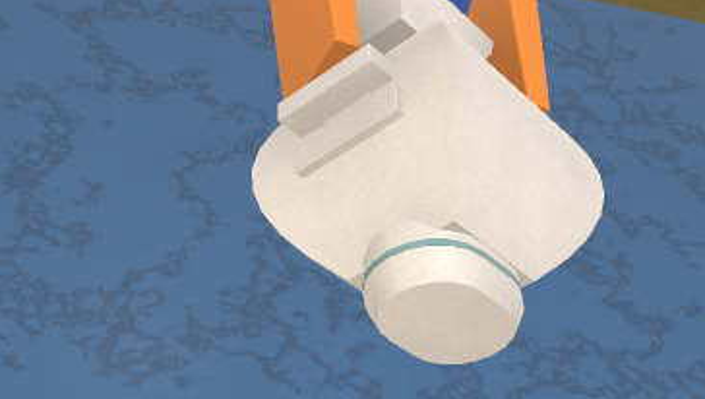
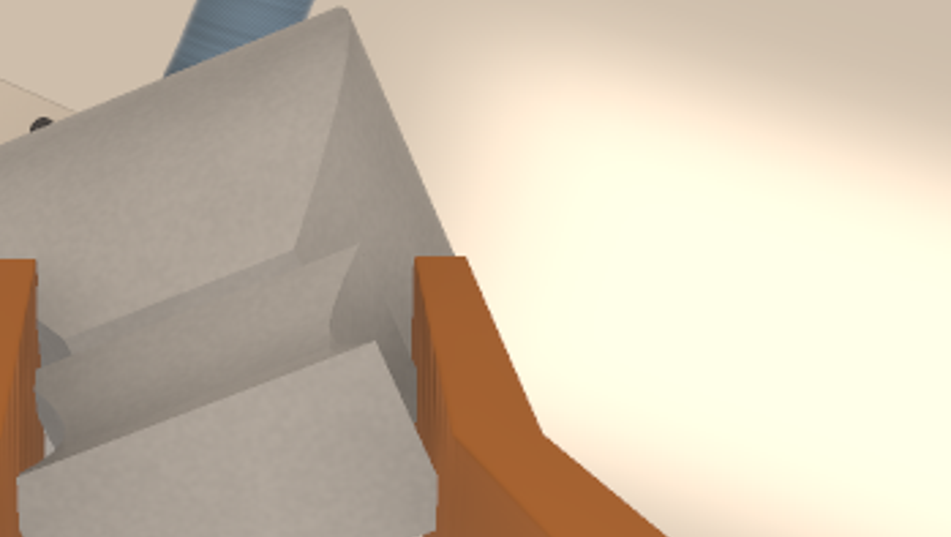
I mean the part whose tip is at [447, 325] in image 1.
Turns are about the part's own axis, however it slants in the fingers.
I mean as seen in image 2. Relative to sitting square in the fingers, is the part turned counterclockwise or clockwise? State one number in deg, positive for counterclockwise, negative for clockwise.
+23
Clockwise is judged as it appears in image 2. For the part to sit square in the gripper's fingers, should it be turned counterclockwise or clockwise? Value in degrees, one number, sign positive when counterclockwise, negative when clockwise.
-23
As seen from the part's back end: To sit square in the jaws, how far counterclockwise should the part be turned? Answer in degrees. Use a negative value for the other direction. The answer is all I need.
-23
